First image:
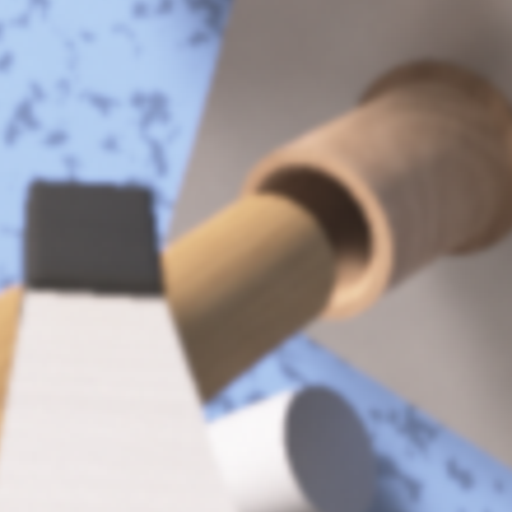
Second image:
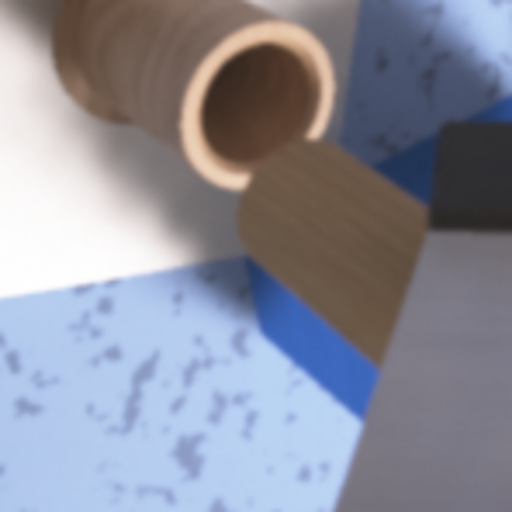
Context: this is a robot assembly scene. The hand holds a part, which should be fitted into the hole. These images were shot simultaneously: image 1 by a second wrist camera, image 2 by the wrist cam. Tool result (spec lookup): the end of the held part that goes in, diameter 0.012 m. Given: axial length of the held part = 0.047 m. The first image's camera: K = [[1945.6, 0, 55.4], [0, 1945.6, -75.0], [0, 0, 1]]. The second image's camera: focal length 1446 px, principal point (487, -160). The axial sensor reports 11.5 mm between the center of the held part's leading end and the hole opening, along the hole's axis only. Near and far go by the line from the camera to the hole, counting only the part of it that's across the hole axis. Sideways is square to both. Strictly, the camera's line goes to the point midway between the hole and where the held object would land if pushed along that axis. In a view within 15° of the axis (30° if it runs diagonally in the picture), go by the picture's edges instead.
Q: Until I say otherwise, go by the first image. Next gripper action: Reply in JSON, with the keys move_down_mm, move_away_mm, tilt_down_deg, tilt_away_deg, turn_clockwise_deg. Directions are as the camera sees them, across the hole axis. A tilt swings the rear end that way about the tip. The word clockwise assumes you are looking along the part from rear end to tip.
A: {"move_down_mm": -0.3, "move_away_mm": 5.3, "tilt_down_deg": -3, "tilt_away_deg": 1, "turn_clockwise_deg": 0}
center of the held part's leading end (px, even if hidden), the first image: (284, 254)
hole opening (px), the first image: (312, 234)
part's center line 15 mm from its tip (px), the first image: (192, 320)
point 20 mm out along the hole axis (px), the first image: (188, 309)
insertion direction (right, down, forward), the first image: [0.63, -0.20, 0.75]
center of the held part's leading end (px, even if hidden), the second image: (289, 196)
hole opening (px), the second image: (260, 105)
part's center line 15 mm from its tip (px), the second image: (378, 265)
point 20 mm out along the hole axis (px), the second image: (379, 181)
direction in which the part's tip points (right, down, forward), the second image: [-0.59, -0.18, 0.79]
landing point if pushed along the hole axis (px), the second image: (226, 151)
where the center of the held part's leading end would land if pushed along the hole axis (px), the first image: (352, 213)

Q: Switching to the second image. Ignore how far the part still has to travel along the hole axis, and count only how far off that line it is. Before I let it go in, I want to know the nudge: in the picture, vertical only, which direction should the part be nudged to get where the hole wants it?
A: Up

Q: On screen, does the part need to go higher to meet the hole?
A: Yes

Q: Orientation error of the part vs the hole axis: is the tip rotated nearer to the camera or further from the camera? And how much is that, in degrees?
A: further, 3°

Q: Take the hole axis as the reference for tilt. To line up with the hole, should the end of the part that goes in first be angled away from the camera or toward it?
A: toward
